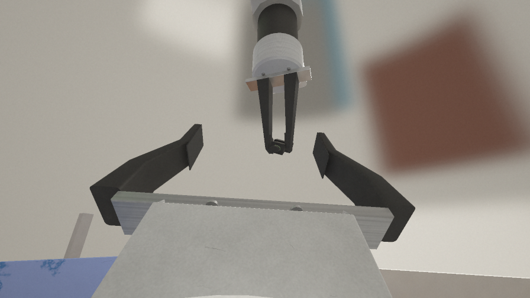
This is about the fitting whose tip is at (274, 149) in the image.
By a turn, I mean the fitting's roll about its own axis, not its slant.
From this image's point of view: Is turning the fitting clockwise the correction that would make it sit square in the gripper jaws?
no
